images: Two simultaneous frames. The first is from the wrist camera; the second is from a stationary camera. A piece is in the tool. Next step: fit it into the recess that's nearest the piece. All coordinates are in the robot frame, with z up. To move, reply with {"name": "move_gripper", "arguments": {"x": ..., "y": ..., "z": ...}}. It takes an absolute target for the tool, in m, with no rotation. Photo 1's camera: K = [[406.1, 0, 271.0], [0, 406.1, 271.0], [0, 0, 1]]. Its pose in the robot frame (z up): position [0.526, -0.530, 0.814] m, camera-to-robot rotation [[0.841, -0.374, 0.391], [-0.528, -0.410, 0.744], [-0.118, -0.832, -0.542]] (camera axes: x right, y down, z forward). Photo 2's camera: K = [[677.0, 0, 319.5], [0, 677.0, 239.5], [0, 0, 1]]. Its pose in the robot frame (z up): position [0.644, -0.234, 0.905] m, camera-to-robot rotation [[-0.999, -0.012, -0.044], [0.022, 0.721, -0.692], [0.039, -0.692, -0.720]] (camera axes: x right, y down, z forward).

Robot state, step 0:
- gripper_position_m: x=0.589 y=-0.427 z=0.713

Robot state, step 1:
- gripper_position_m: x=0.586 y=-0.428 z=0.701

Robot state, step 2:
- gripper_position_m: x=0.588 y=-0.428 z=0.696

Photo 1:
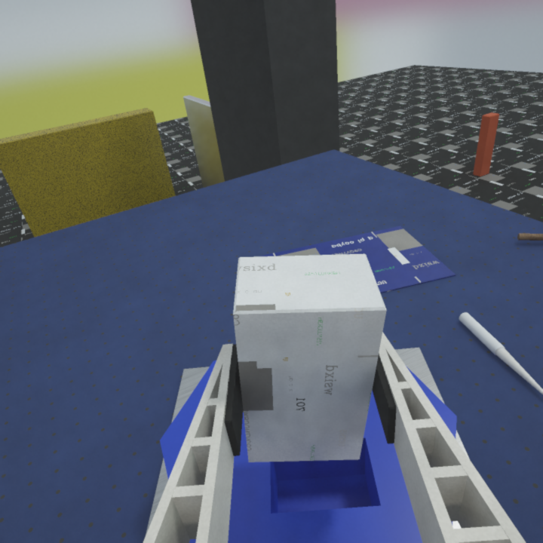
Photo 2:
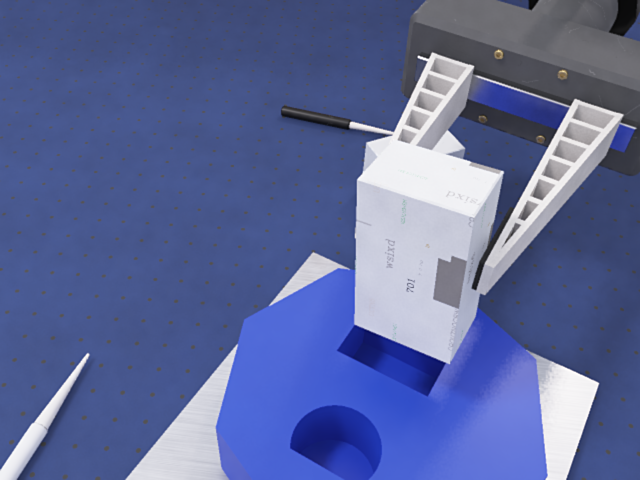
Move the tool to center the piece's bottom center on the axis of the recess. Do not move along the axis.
{"name": "move_gripper", "arguments": {"x": 0.592, "y": -0.435, "z": 0.696}}

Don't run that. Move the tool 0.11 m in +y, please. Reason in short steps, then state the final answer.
Now at x=0.588 y=-0.428 z=0.696
Move by x=0.000 y=0.110 z=0.000
x: 0.588 + 0.000 = 0.588
y: -0.428 + 0.110 = -0.318
z: 0.696 + 0.000 = 0.696
Final answer: {"name": "move_gripper", "arguments": {"x": 0.588, "y": -0.318, "z": 0.696}}

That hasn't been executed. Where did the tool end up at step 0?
x=0.589 y=-0.427 z=0.713
